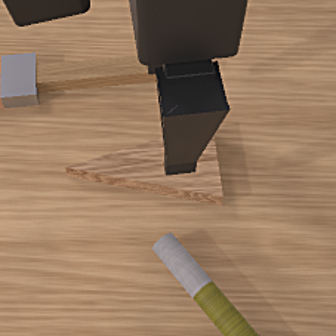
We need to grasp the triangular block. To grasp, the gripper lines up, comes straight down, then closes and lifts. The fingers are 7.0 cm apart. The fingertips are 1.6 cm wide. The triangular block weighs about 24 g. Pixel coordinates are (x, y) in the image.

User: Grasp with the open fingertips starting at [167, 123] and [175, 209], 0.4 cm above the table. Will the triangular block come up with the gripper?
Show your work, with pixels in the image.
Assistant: Way in: clear.
The fingers overlap it by 0.9 cm from their tips.
Width at the pads: 4.6 cm
Once gripped, the pads press on it about 15° from head-on.
Weight: about 24 g
Center of mass: [166, 165], 0.4 cm horizontally from the middle of where it's gripped
The pads can hold that.
Answer: Yes.
